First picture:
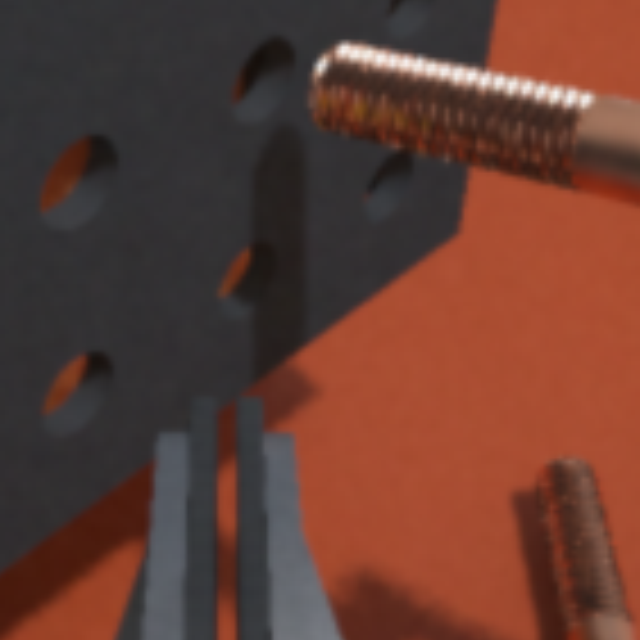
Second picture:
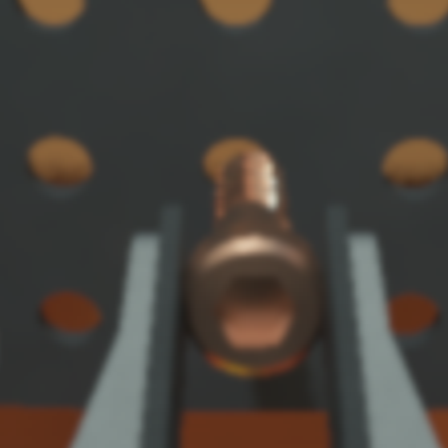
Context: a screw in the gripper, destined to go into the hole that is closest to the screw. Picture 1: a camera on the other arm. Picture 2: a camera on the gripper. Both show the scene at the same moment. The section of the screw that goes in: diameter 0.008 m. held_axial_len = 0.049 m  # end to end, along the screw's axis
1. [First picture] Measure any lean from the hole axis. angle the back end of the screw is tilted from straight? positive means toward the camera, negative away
+7°
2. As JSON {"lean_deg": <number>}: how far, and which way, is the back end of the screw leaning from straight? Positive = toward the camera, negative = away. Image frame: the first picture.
{"lean_deg": 7}
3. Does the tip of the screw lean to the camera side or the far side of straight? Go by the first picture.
It leans to the far side, by 7°.
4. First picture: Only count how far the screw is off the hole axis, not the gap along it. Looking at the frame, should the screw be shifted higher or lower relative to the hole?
Lower
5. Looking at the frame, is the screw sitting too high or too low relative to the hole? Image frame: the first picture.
Too high
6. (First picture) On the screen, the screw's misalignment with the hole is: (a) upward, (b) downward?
(a) upward
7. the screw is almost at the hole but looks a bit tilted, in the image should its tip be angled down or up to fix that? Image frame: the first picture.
its tip should be angled up.
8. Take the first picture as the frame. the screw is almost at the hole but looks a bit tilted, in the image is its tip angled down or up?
its tip is angled down.
